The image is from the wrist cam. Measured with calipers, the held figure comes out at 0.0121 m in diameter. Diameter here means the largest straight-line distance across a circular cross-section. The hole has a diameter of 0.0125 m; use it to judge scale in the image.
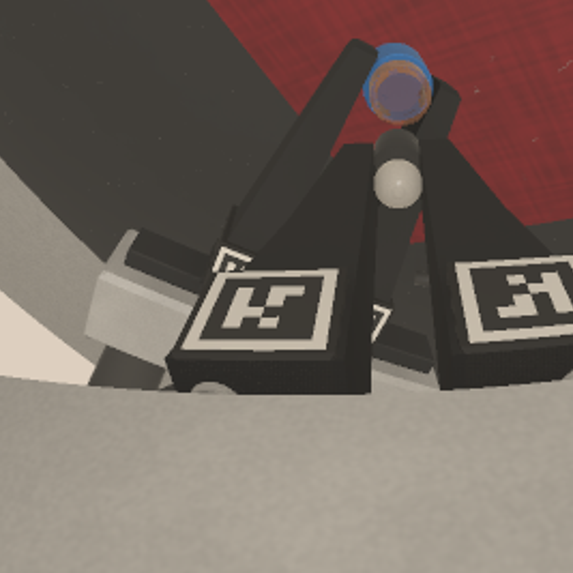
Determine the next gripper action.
Tilt the held figure's rear end 4 deg to the right and 4 deg further from the camera, pivoting on its leading end. Shift the held figure 4.3 mm to the right and 13.5 mm nearer to the camera. Then guide it straight in.
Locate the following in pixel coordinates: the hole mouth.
[401, 97]
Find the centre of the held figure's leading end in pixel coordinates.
[397, 150]
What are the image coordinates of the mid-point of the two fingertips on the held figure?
[397, 173]
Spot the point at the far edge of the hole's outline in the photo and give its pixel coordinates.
[406, 119]
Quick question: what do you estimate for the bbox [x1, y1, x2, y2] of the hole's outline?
[376, 73, 425, 120]
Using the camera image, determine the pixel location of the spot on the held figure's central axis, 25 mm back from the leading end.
[398, 188]
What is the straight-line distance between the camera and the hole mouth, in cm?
14.3 cm
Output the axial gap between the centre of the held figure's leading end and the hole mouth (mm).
0.6 mm
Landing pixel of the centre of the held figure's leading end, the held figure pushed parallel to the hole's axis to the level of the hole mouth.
[397, 149]
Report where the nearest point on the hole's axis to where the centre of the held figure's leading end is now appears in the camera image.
[401, 97]
